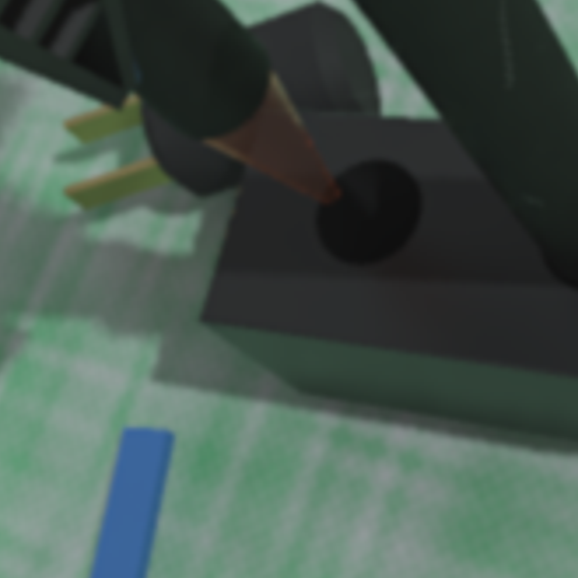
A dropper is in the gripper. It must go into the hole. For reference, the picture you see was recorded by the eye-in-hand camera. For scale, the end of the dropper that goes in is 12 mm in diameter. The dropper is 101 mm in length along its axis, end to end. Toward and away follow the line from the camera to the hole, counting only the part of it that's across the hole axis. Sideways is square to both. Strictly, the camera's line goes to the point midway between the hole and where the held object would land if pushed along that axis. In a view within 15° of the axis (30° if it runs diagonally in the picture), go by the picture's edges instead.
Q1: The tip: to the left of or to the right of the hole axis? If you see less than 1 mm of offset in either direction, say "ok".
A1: left

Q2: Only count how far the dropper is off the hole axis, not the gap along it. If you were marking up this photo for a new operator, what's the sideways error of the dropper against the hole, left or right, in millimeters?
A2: Left, 2.0 mm

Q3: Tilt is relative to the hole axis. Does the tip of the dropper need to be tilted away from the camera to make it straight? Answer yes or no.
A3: no

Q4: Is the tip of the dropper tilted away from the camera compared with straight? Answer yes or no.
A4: yes

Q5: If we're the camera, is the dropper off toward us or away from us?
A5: away from us
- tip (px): (330, 195)
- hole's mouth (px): (368, 211)
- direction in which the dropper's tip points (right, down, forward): [0.41, 0.44, 0.80]
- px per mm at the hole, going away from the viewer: 6.7
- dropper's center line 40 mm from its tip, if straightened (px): (175, 39)
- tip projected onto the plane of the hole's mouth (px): (337, 202)
